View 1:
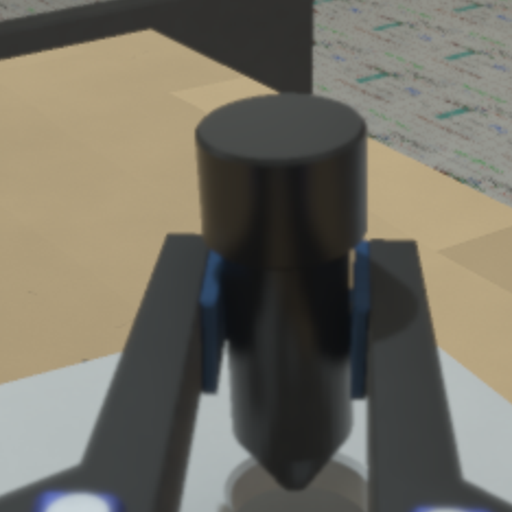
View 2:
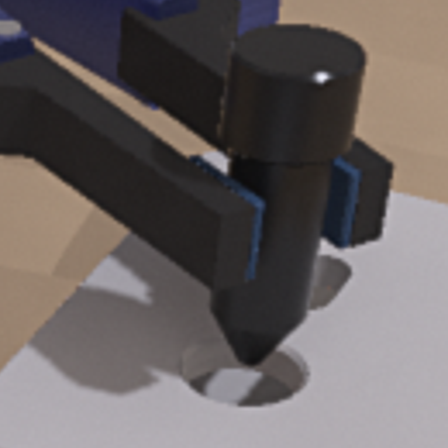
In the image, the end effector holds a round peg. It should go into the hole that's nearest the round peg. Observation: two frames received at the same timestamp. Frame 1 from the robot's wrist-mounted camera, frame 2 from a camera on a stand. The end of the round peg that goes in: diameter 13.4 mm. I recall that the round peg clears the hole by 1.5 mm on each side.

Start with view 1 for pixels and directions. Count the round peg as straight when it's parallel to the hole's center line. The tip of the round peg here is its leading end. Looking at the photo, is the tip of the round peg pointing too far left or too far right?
It's pointing too far right.
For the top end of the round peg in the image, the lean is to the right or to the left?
left
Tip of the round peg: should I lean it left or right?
Left.
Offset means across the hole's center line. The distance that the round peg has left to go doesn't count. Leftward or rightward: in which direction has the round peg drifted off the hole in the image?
Leftward
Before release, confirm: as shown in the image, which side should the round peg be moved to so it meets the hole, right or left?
Right
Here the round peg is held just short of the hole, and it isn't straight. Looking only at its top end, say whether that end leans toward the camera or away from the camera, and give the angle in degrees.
Toward the camera, 2°
